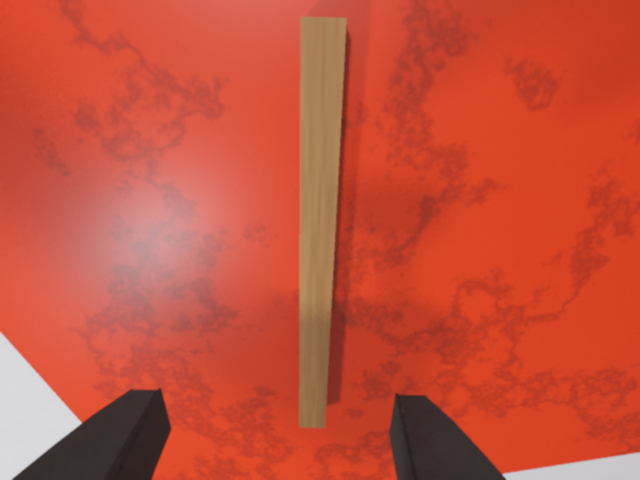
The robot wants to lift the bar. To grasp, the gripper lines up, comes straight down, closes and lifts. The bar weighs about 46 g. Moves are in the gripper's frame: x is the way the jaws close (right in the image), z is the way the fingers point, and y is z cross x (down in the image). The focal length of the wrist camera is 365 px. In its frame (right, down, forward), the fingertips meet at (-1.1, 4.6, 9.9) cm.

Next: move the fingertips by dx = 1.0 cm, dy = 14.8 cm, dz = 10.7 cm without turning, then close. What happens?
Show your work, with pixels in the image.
Open fingertips: (273, 419) and (358, 421)
Their height above the table: 1.0 cm
Way in: clear.
The fingers overlap it by 0.8 cm from their tips.
Width at the pads: 1.7 cm
Once gripped, the pads press on it head-on.
Weight: about 46 g
Center of mass: (316, 271), 12.1 cm horizontally from the middle of where it's gripped
The pads can hold that.
Answer: It's held firmly, and lifts cleanly.

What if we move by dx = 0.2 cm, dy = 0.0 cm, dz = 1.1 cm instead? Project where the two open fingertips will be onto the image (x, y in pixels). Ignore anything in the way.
(188, 378) and (393, 382)
